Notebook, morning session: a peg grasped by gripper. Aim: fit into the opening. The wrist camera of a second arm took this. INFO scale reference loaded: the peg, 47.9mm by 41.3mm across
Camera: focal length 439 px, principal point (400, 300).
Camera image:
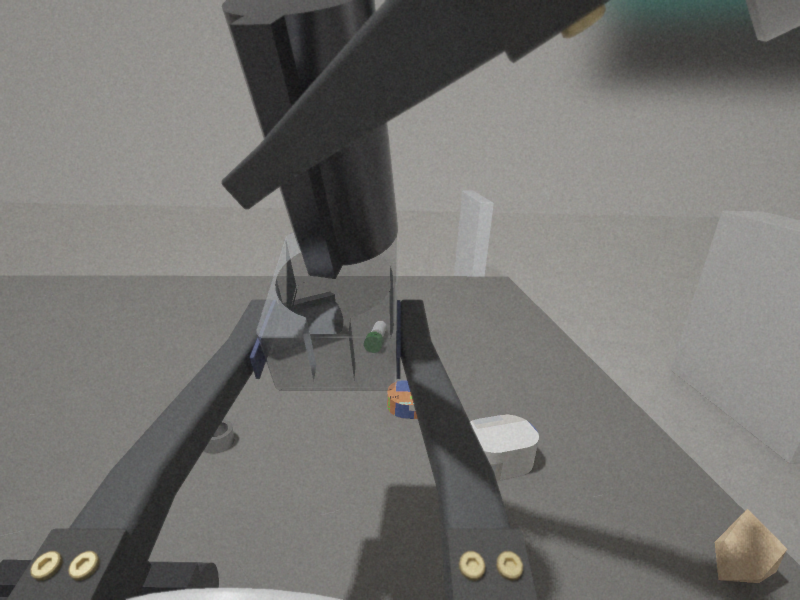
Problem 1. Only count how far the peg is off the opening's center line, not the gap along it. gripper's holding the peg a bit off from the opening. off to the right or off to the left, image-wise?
to the right

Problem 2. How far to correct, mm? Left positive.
7.2 mm

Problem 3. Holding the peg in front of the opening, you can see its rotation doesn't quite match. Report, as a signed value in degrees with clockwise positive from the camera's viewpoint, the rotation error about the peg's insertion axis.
+15 degrees

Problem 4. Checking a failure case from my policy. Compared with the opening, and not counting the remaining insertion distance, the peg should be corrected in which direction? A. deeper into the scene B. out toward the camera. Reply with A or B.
B

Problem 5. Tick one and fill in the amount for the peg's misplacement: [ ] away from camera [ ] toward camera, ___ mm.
Away from camera, 14.3 mm

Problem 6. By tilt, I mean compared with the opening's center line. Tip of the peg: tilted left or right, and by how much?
Right by 5°
